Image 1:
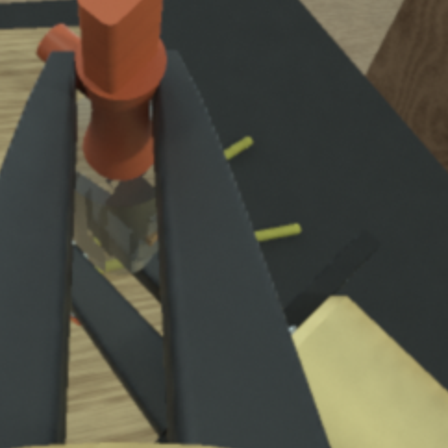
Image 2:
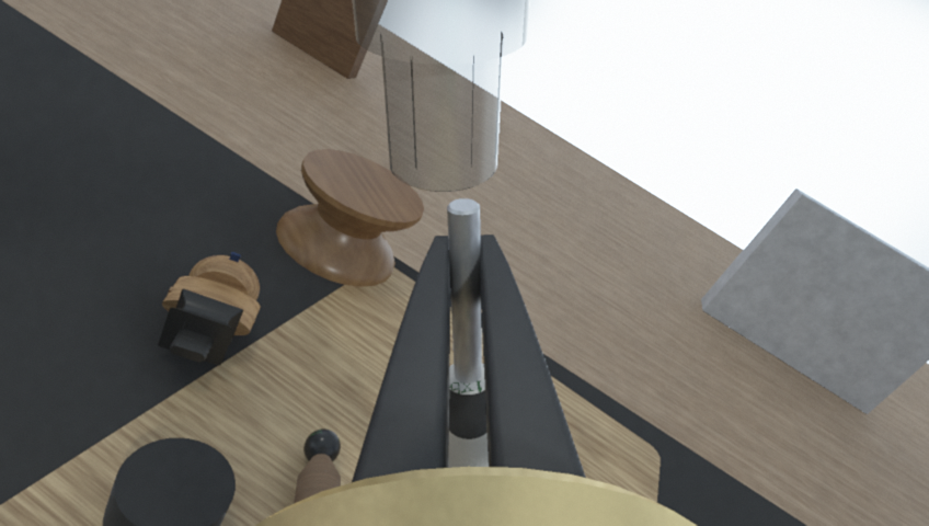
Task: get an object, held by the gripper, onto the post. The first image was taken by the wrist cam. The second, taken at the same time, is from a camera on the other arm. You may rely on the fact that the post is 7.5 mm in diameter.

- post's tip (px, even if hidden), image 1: [24, 161]
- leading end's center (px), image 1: [119, 239]
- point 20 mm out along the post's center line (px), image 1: [9, 125]
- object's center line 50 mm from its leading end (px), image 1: [120, 148]
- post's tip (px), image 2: [463, 204]
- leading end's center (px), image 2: [443, 165]
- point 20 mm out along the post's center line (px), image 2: [461, 119]
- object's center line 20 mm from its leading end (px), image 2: [441, 19]
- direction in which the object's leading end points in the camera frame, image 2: [-0.02, 0.79, 0.62]
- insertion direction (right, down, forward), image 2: [0.02, 0.84, 0.54]
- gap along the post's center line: 27.4 mm
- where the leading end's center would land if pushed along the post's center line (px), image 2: [450, 316]
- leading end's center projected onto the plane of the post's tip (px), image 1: [130, 280]

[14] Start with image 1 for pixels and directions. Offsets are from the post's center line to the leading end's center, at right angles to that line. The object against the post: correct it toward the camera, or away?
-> away

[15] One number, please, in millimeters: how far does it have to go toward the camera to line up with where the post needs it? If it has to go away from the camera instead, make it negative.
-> -38.5 mm

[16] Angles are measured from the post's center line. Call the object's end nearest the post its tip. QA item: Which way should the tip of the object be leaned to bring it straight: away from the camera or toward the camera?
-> The tip should be leaned 4° toward the camera.

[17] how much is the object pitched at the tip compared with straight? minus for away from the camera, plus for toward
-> -4°

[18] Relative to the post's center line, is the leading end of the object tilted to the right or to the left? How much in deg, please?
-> left, 4°

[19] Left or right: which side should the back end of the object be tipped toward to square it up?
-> Left
